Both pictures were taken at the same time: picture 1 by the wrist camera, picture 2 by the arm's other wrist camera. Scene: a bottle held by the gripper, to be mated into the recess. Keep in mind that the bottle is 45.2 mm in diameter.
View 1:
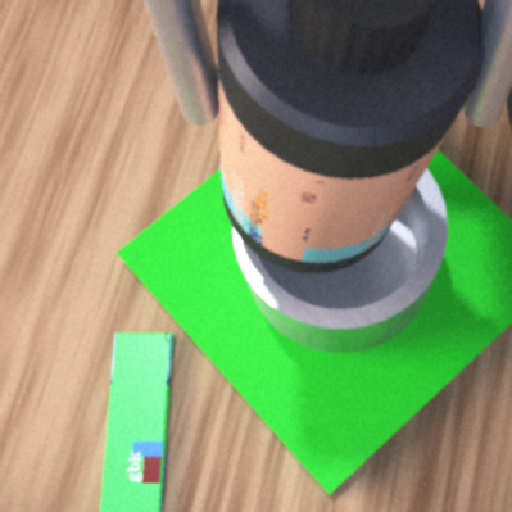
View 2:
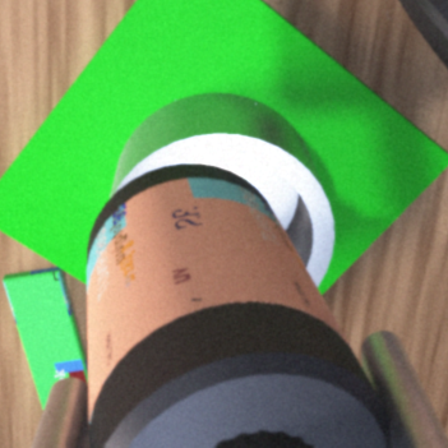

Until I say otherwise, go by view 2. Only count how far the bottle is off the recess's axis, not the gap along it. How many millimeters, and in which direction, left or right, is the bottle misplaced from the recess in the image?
8.5 mm, left

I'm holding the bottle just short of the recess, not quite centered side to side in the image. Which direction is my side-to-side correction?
Rightward.

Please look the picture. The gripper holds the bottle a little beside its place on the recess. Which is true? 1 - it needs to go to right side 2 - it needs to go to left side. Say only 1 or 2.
1

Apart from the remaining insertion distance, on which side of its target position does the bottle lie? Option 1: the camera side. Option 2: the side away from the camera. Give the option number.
1

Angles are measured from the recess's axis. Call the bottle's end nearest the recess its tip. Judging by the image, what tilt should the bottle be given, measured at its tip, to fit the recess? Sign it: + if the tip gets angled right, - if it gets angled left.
8°

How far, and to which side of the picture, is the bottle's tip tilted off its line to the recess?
8° to the left
